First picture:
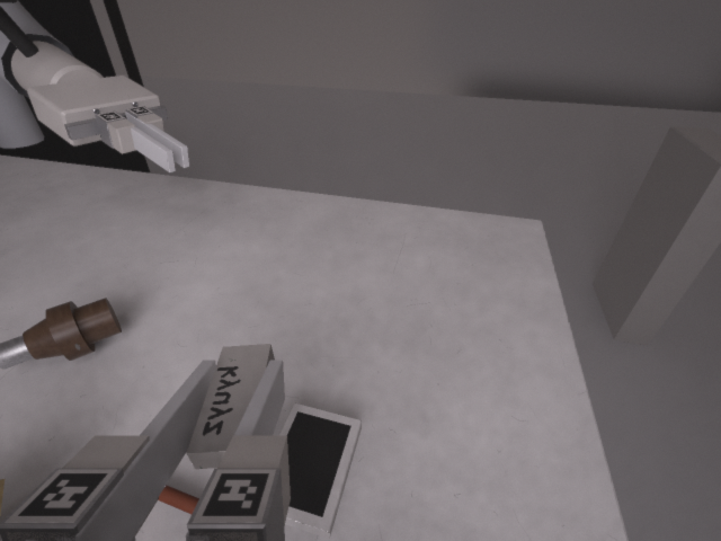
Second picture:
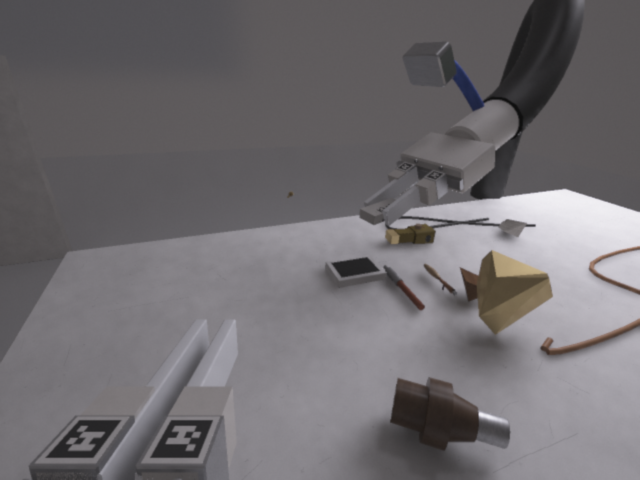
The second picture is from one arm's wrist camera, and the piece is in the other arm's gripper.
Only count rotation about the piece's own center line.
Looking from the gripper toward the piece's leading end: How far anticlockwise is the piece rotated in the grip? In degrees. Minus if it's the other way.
2
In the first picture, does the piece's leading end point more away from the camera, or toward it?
away
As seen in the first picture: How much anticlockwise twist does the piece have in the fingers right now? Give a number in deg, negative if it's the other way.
2
